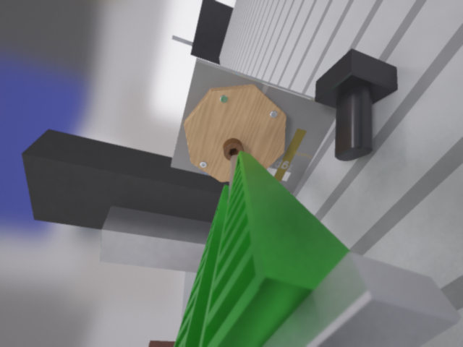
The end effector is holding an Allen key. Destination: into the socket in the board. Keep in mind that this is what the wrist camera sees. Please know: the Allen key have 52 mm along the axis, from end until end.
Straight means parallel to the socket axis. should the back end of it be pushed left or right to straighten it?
right
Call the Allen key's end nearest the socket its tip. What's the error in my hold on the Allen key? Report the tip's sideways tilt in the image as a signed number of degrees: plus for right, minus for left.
6°
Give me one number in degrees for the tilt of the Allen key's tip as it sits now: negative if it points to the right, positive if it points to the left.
-6°
